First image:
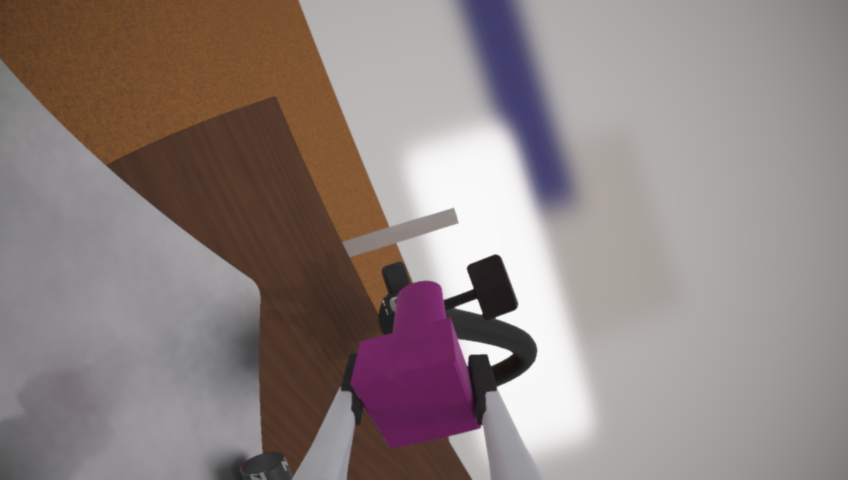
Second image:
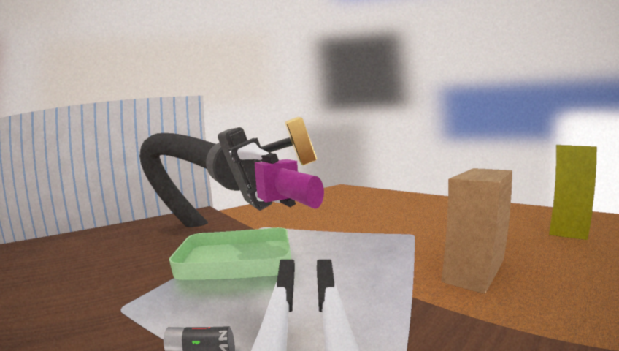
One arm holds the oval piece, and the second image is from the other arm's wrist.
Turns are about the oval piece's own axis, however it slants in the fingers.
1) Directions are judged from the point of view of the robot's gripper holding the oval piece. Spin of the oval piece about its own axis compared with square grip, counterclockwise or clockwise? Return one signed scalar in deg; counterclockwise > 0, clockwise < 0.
19
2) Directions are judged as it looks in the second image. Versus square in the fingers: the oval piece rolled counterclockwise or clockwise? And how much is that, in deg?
19 deg clockwise
